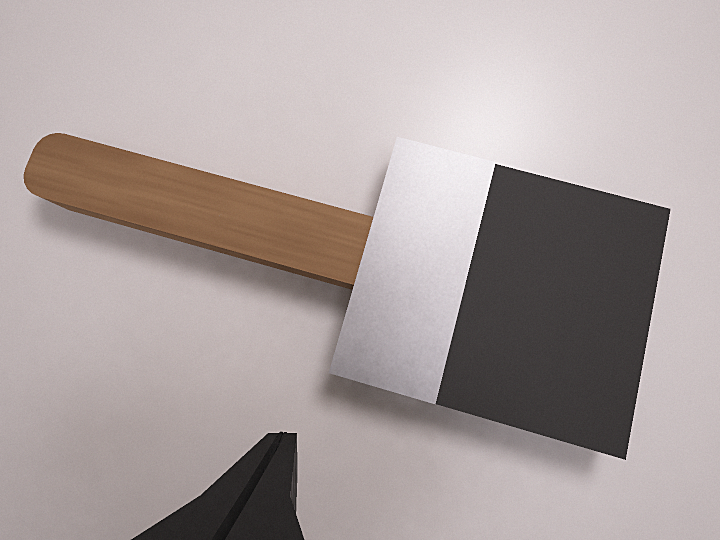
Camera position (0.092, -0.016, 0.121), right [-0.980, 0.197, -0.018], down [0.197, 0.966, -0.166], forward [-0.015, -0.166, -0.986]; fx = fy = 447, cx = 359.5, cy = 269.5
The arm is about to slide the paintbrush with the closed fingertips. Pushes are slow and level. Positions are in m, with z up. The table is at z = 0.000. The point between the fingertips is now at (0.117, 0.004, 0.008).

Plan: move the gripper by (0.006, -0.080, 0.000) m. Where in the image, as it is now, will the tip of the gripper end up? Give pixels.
(213, 148)

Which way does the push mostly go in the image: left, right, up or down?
up

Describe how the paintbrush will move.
It slides, and turns clockwise by about 20° (seen from above).

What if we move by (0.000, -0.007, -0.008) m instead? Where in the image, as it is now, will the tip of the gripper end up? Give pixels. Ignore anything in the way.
(284, 415)
